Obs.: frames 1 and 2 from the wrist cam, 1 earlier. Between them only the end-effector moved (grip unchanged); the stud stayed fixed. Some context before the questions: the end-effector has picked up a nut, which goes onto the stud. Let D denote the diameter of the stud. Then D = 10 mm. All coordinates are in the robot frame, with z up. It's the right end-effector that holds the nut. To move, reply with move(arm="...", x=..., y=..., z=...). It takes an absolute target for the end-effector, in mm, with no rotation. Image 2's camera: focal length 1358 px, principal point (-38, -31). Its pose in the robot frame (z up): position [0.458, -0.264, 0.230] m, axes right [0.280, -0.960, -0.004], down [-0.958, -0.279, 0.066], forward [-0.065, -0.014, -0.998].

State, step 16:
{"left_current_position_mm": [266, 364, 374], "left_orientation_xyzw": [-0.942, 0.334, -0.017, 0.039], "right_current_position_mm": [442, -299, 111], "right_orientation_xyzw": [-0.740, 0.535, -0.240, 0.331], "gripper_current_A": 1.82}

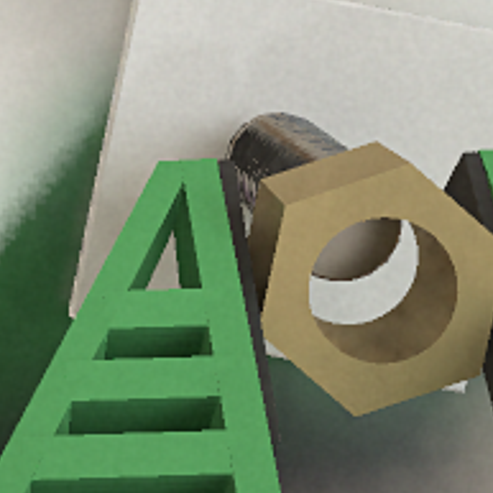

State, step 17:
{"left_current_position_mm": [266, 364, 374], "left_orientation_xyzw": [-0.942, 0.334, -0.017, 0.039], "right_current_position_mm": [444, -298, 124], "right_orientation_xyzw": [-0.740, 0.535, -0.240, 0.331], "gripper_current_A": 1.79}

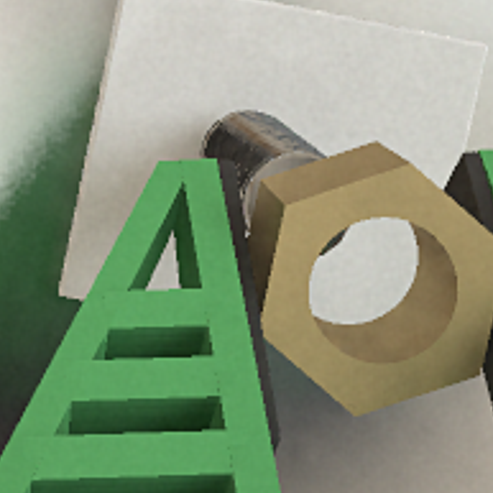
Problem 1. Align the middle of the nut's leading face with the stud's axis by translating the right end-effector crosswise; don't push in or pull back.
move(arm="right", x=444, y=-298, z=124)
